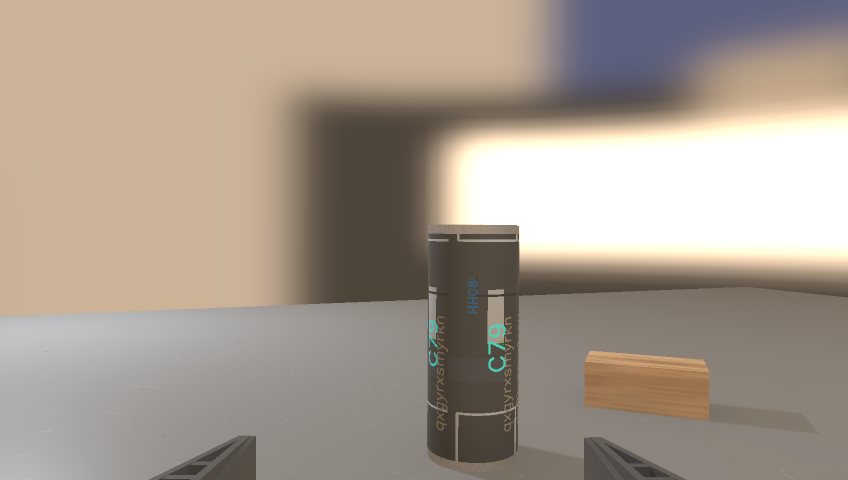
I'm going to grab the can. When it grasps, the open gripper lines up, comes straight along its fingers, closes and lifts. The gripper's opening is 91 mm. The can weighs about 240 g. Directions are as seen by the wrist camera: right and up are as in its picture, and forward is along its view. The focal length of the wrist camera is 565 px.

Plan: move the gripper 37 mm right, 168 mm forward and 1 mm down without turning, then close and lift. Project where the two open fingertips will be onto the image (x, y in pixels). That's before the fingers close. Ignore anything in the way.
(406, 346) and (564, 347)

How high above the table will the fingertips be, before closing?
64 mm

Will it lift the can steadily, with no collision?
Yes

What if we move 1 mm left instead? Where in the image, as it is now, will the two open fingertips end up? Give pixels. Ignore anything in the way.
(253, 457) and (580, 458)

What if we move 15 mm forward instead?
(271, 437) and (569, 439)

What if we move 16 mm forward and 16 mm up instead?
(271, 385) and (569, 386)

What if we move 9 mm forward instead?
(265, 445) and (575, 447)

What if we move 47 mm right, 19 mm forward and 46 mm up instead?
(427, 287) and (717, 289)

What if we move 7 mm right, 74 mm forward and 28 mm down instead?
(327, 456) and (549, 457)
